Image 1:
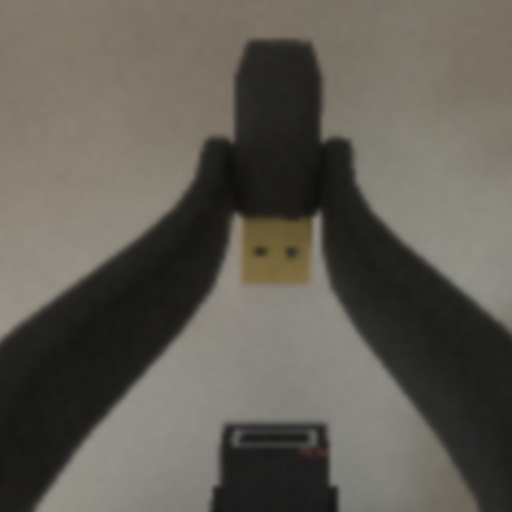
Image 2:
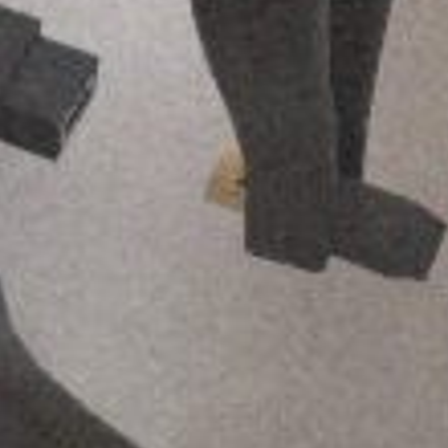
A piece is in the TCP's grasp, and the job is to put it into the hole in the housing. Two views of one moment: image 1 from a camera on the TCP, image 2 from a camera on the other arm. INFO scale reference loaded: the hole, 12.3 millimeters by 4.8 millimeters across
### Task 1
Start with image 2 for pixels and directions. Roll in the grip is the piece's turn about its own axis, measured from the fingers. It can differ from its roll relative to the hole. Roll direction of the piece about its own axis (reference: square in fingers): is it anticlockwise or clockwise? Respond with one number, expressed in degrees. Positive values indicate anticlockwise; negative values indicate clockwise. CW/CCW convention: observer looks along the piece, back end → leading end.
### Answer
0

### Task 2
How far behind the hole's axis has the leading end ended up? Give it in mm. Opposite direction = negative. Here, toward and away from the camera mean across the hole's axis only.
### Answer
2

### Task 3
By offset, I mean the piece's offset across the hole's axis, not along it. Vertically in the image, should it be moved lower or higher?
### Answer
Higher

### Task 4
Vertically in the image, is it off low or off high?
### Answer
Low
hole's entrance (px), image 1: (274,438)
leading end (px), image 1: (275,279)
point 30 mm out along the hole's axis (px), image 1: (275,272)
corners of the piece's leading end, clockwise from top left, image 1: (241,275), (310,276), (310,284), (240,283)
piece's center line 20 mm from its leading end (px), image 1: (277,166)
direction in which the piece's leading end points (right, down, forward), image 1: [-0.02, 0.99, 0.16]
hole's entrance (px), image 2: (77,109)
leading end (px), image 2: (216,169)
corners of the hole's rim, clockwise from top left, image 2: (91,79), (89,95), (63,140), (65,123)
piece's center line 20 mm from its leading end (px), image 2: (320,208)
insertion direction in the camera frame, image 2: [-0.89, -0.37, 0.29]
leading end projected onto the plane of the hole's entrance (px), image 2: (76,116)
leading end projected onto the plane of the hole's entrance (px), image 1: (275,432)

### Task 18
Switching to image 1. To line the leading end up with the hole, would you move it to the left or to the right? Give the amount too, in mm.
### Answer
0 mm
